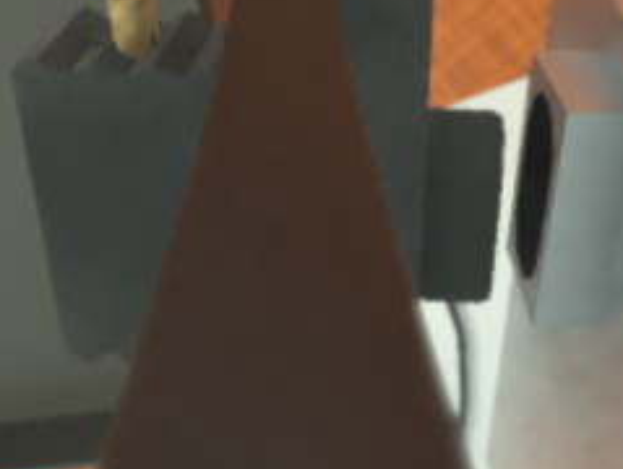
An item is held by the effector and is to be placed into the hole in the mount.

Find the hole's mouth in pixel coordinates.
(532, 188)
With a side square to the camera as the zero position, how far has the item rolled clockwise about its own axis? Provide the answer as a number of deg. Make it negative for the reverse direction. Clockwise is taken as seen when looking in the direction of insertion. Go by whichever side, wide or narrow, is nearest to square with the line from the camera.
30
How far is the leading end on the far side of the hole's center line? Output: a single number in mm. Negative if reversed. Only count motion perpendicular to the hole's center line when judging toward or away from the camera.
-5.1
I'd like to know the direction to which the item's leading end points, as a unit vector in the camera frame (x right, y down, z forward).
[1.00, 0.05, -0.01]
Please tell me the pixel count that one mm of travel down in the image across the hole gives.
9.8
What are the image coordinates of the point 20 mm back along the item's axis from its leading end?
(289, 199)
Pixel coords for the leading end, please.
(495, 210)
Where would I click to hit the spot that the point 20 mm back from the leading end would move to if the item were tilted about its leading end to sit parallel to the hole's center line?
(287, 209)
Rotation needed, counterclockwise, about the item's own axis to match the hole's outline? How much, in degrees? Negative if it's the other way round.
0
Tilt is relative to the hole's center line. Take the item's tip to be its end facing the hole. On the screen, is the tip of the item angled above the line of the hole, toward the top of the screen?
No
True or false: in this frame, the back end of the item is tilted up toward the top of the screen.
True
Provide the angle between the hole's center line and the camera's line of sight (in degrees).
76
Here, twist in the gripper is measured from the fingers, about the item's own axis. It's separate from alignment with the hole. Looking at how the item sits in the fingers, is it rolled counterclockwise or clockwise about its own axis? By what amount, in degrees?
0°
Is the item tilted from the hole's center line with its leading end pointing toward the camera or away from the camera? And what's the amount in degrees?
8° toward
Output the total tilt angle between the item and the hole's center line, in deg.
8
